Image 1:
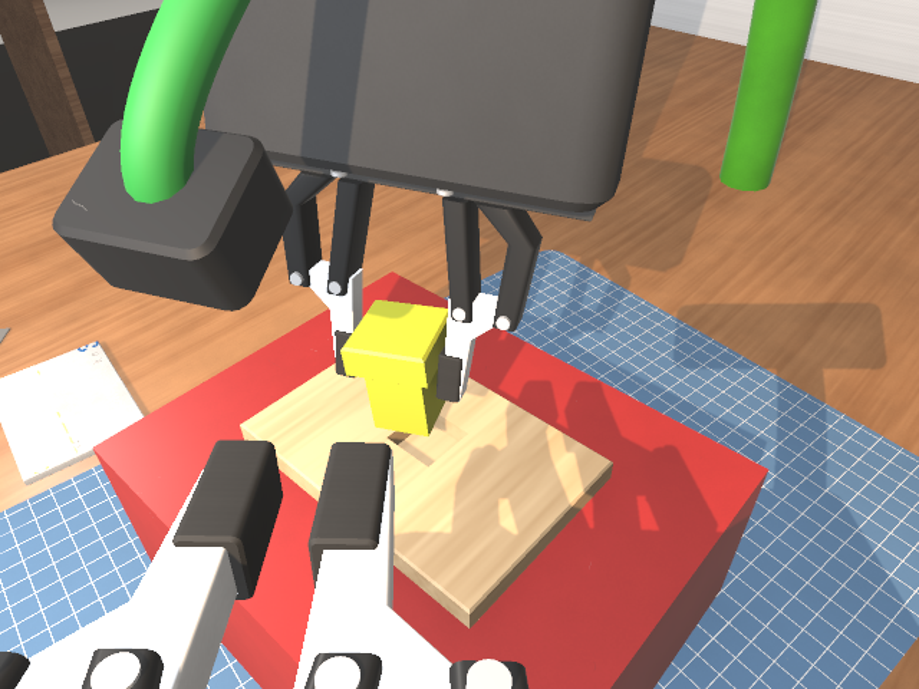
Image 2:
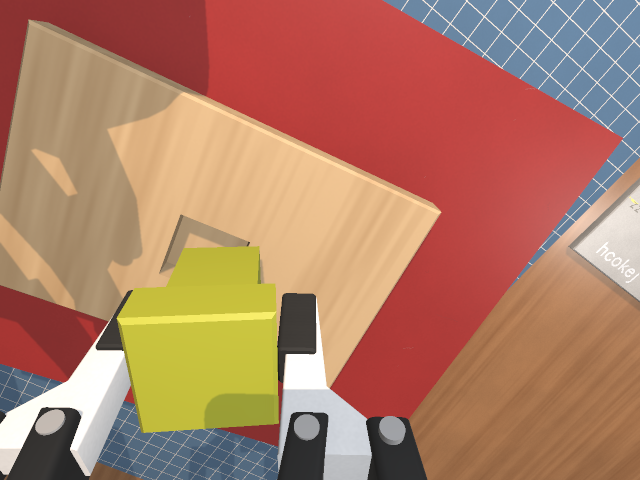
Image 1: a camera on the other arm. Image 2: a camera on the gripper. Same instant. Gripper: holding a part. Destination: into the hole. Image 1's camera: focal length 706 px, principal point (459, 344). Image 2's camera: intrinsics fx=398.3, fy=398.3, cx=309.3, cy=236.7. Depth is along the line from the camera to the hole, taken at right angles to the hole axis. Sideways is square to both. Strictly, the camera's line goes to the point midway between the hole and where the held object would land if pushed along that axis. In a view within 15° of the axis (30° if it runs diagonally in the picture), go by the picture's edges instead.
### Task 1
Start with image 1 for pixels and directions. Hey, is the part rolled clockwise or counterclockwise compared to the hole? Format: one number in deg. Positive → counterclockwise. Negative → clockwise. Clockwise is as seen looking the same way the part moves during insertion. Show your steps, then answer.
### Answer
Across its leading end, its midline runs from (385, 407) to (438, 416)
Matched to the hole, that would run from (392, 400) to (432, 424)
So it's rolled about 24° counterclockwise
Answer: 24
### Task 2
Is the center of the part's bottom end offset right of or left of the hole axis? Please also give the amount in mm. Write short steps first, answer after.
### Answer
Leading end at (411, 412), hole at (427, 435)
Gap along the axis ≈ 7.3 mm
Pushed straight in, it lands at (412, 425)
Its miss has a component of 13.8 px left
Scale that way ≈ 2.55 px/mm
Offset = 13.8 / 2.55 = 5.4 mm
Answer: 5.4 mm left
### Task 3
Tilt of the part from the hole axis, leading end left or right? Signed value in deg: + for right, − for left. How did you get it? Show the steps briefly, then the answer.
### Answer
Leading end at (411, 412)
30 mm back along its center line: (402, 353)
If it were straight, that would be at (406, 353)
The difference has a component of 4.7 px left
At about 2.76 px/mm, that's 4.7 / 2.76 = 1.7 mm
Its rear end leans asin(1.7 / 30) = 3° that way, so its leading end points right
Answer: 3
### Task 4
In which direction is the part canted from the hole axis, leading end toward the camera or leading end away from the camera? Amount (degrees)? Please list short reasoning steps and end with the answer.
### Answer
If it were straight, the part would be seen about 45° from end-on
It's seen about 47° from end-on
Its rear end leans 47 - 45 = 2° away from the camera, so its leading end points toward the camera
Answer: 2 degrees toward
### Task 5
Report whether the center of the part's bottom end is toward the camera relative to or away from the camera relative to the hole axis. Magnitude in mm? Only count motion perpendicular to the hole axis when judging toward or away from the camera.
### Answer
6.2 mm away
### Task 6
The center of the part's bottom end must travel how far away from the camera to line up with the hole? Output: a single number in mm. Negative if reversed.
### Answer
-6.2
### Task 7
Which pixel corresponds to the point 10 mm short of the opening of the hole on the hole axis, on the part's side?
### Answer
(426, 417)
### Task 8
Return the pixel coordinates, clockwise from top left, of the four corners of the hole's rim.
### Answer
(386, 437), (426, 406), (468, 433), (428, 467)
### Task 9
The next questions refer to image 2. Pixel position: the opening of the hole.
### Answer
(203, 258)
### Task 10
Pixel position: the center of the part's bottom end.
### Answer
(224, 279)
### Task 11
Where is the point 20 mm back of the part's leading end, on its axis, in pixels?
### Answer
(216, 318)
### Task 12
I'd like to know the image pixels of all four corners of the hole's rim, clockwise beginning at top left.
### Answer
(180, 214), (250, 242), (225, 298), (158, 274)
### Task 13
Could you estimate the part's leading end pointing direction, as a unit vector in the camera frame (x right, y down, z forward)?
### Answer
[-0.09, -0.40, 0.91]
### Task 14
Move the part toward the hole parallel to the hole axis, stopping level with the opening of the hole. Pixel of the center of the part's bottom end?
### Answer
(228, 268)
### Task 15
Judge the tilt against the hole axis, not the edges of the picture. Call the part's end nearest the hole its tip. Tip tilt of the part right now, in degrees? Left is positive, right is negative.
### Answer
+3°
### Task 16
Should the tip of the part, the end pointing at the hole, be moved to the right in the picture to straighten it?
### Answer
Yes
